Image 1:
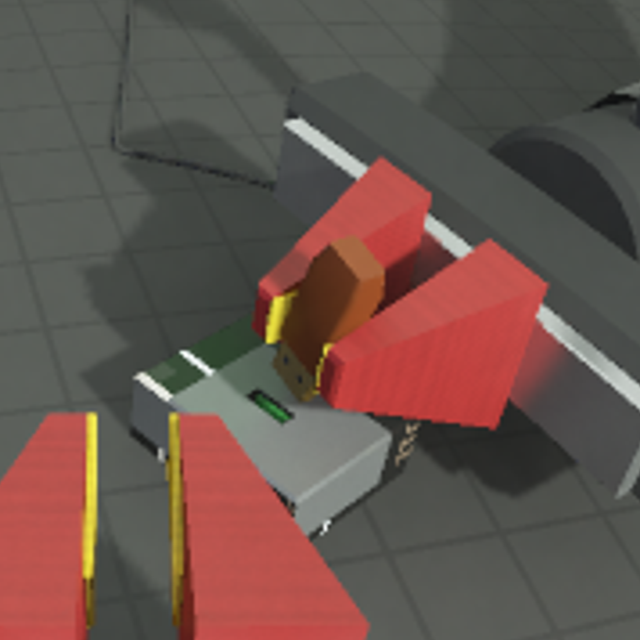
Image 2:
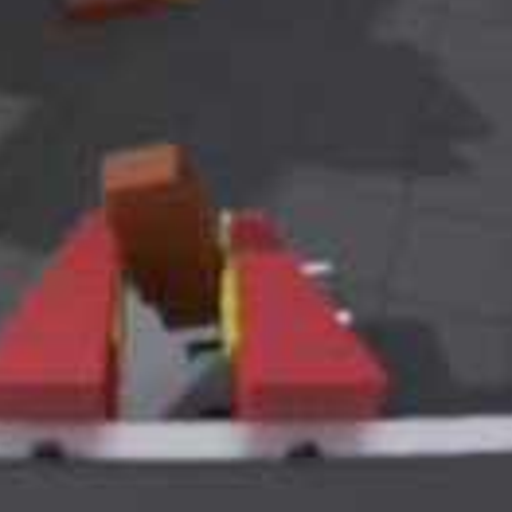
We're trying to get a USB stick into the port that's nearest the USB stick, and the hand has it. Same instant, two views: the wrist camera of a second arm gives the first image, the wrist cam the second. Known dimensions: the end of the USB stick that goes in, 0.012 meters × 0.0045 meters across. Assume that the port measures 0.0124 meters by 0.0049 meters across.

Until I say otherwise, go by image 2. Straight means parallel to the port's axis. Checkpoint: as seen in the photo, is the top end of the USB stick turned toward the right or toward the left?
left
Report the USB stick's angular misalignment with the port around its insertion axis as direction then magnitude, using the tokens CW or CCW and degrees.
CW 10
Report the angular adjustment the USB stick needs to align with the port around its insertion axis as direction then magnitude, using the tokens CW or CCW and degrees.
CCW 10
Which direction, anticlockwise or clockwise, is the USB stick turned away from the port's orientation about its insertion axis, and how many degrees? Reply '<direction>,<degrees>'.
clockwise,10
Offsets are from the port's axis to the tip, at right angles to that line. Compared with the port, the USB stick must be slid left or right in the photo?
Right
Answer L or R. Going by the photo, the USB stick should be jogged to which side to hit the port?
R
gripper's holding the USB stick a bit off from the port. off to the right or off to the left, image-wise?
to the left
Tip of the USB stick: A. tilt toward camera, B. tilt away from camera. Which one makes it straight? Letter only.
A
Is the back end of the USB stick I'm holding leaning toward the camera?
Yes.
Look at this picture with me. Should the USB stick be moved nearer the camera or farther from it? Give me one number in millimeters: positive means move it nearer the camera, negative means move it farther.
-1.4 mm
